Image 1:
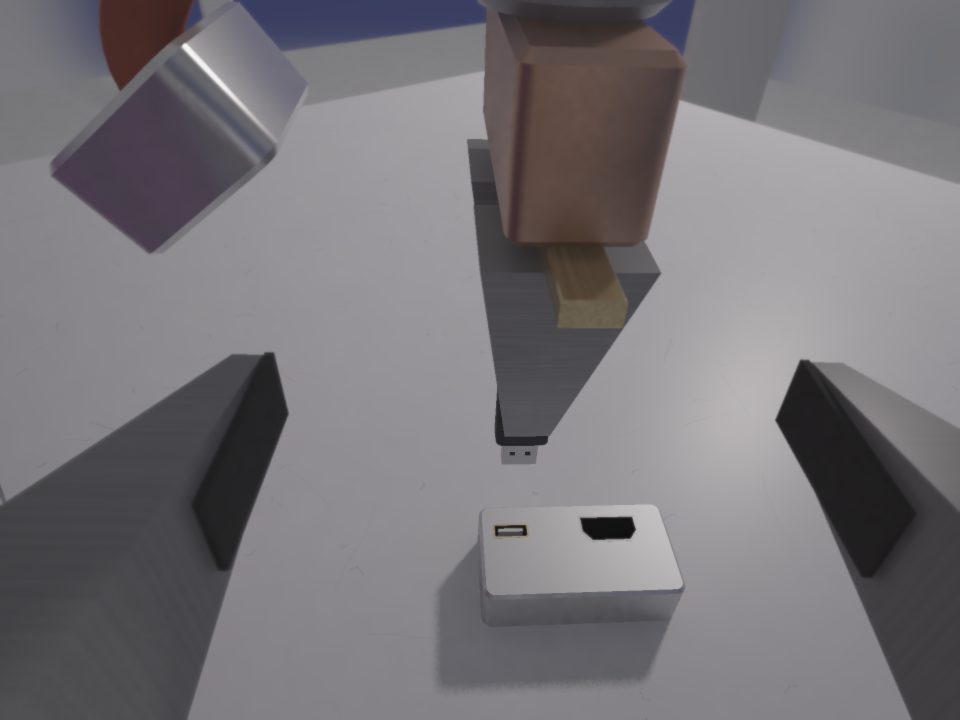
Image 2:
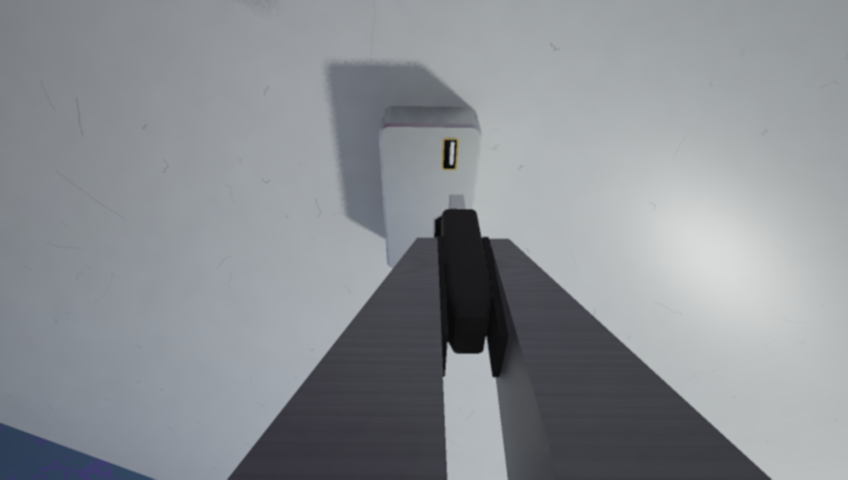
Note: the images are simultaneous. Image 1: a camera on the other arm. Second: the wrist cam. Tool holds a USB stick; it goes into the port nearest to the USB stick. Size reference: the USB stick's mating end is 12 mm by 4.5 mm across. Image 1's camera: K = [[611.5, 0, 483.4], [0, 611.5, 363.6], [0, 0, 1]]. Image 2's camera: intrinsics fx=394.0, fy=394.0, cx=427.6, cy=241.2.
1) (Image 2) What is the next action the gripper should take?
It's lined up and straight, so guide it straight in.
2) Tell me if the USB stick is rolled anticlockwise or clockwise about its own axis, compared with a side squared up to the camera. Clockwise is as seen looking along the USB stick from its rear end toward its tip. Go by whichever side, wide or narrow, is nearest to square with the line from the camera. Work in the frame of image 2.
clockwise
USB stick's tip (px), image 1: (518, 460)
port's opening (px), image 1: (510, 530)
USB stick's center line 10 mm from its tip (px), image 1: (520, 440)
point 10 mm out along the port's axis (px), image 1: (512, 515)
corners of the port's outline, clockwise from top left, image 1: (494, 525), (526, 524), (527, 535), (495, 536)
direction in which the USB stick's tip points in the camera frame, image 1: [-0.04, 0.78, 0.63]
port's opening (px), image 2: (449, 154)
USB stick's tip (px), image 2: (455, 210)
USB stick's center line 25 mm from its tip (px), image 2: (461, 261)
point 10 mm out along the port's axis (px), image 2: (451, 165)
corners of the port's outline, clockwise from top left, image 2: (444, 139), (457, 139), (455, 168), (442, 168)
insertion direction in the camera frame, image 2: [0.00, -0.61, 0.79]
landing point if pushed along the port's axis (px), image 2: (449, 154)
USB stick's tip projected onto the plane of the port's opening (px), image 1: (510, 530)
